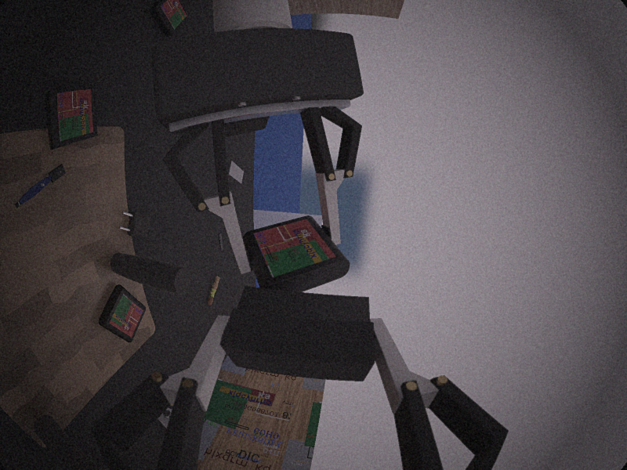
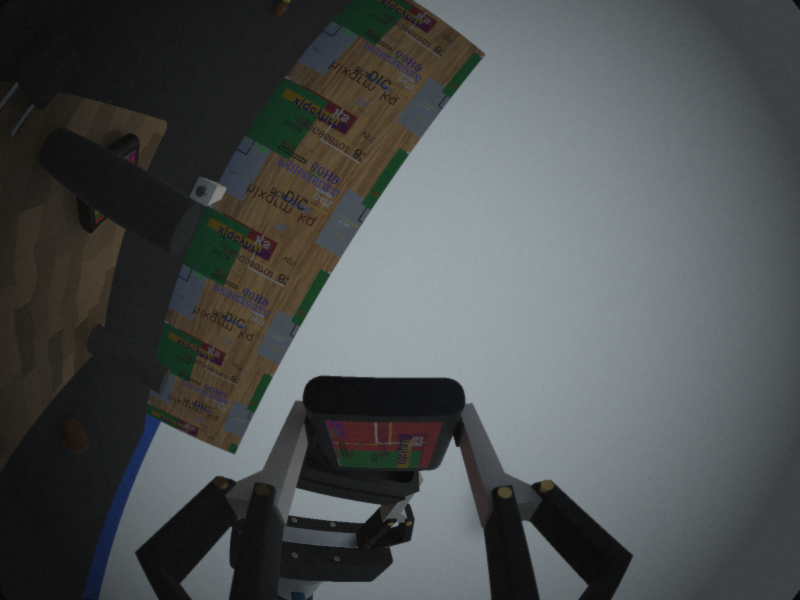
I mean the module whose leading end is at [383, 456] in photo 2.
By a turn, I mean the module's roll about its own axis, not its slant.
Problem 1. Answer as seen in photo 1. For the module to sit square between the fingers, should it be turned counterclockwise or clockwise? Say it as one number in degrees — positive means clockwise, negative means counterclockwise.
0

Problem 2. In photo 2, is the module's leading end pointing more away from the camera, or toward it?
away

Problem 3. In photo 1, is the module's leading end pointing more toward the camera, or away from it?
toward
